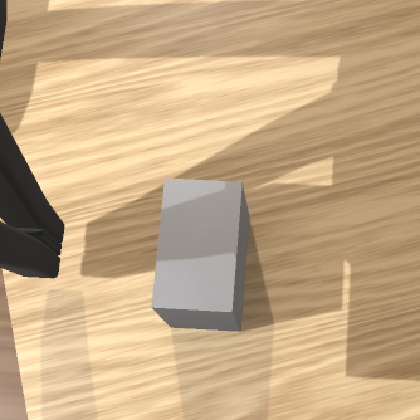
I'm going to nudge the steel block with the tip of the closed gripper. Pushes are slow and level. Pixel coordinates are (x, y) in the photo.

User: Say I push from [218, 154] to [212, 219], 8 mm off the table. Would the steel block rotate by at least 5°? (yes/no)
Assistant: no
